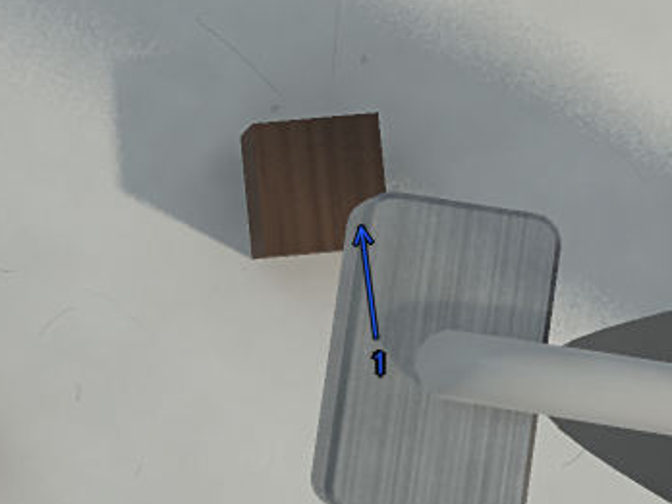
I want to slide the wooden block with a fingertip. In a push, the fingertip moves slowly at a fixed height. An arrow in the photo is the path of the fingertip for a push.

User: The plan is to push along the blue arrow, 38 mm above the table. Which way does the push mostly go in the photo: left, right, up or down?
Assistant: up

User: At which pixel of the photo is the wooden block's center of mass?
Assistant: (312, 188)

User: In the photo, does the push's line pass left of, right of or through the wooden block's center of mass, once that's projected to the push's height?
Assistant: Right of it

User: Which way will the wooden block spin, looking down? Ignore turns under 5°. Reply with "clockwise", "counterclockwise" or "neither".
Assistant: counterclockwise
